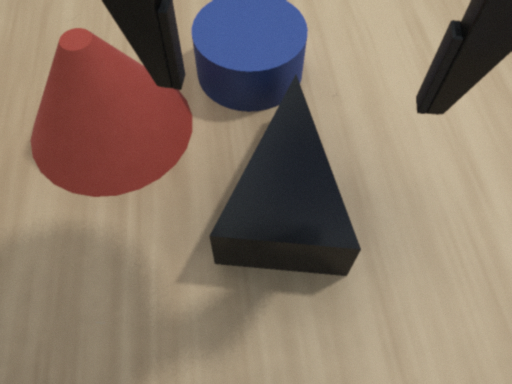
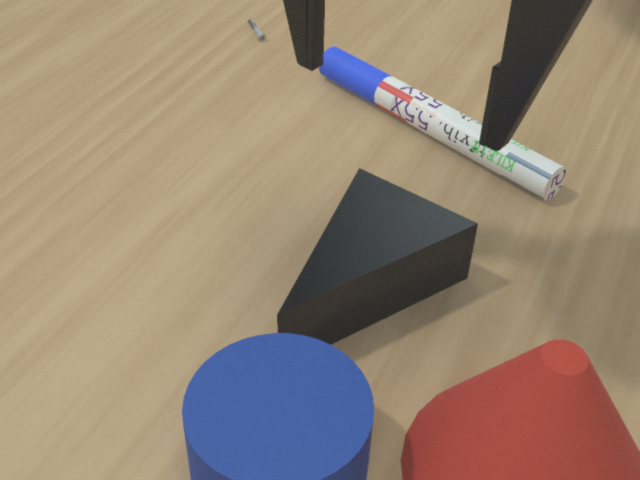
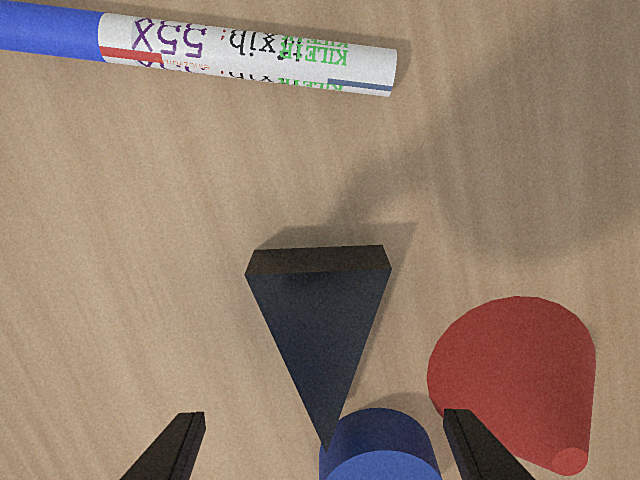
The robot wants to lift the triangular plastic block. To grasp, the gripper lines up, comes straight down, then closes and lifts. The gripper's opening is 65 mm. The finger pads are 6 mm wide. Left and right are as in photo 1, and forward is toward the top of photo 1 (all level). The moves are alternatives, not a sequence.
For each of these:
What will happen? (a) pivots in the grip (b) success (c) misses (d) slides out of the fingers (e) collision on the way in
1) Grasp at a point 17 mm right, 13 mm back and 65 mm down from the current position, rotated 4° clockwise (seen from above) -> e
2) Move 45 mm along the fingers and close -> c
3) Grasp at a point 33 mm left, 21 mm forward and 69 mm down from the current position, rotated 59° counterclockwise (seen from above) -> c
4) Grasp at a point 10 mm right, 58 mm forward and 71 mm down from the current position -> e
